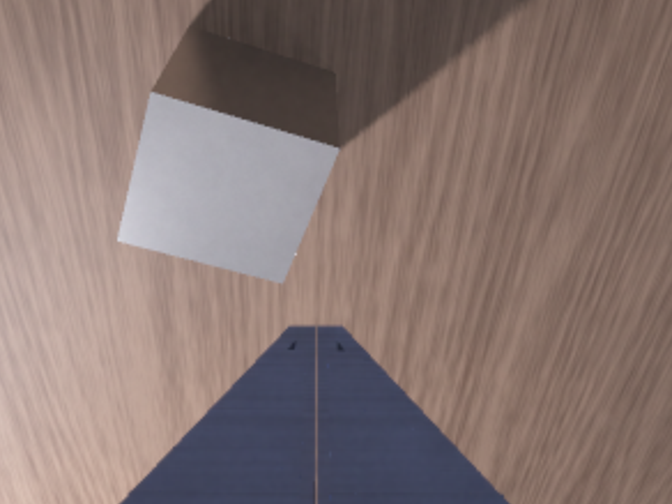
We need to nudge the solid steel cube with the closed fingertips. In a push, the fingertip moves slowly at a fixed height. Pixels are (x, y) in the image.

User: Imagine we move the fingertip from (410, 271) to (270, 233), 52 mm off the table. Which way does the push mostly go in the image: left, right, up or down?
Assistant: left

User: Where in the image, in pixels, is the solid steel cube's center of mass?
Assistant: (234, 150)

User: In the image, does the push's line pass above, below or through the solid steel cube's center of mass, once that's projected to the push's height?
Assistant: Below it

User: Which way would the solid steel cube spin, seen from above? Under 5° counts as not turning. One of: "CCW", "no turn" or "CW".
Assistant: CW
